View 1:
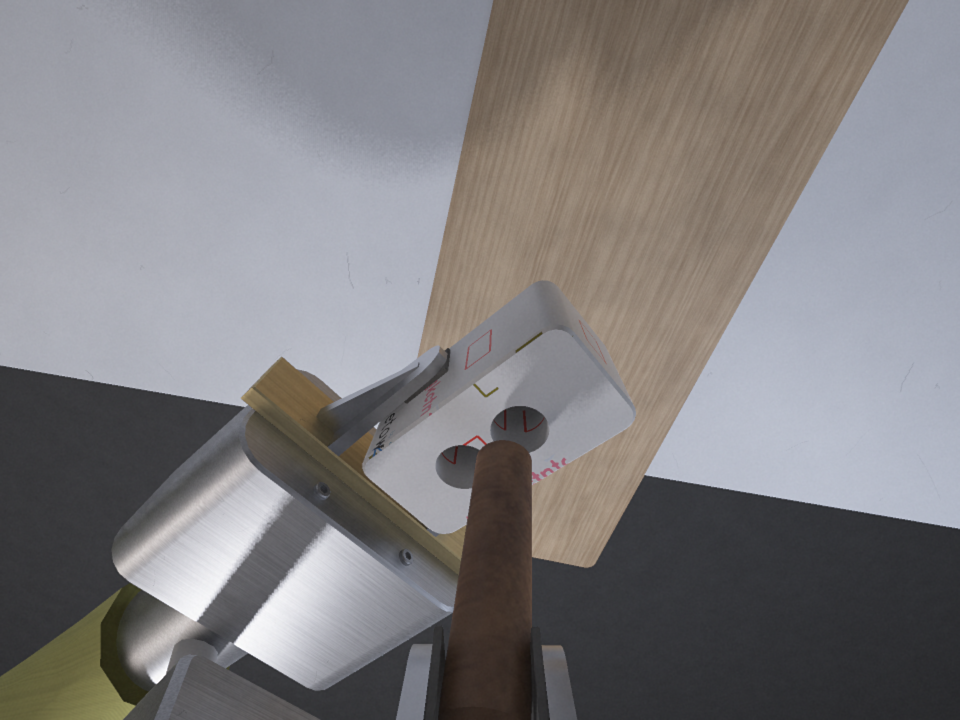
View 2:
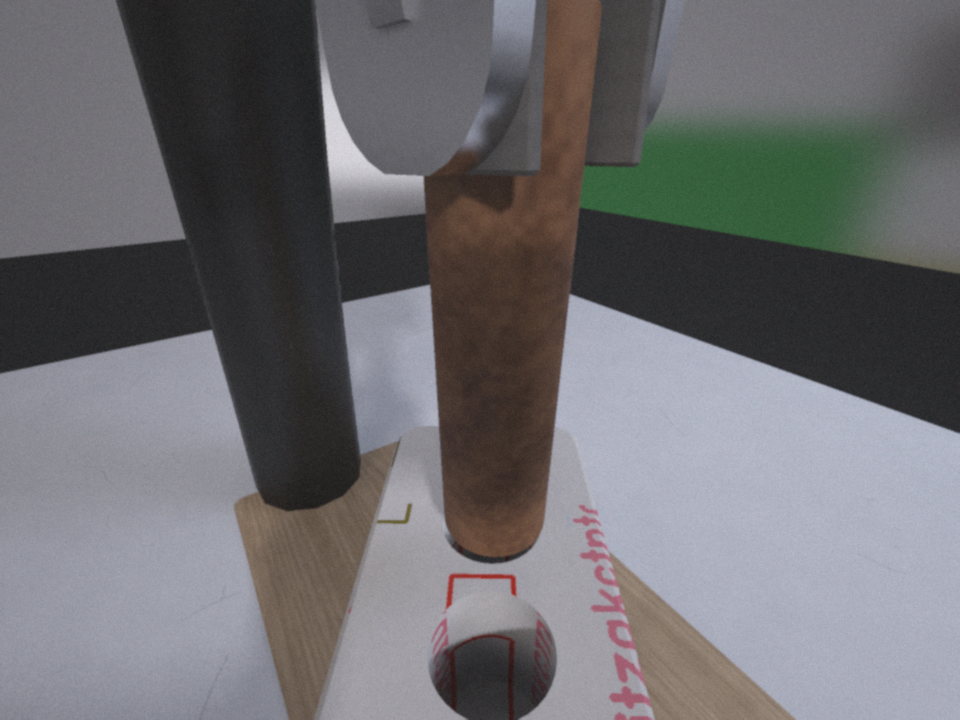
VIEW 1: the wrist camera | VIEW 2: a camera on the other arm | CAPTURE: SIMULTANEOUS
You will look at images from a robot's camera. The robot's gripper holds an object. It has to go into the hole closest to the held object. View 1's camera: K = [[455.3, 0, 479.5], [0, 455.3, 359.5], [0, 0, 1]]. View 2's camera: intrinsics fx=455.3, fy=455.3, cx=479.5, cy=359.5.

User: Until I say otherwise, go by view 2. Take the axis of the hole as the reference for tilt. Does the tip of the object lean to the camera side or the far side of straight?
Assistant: It leans to the far side, by 5°.

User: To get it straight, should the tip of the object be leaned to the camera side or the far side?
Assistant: Lean it 5° to the camera side.

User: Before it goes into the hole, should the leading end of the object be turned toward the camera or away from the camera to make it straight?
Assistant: toward

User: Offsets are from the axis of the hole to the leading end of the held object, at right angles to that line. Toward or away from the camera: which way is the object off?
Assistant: Toward the camera

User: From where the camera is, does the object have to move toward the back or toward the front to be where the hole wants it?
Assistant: back
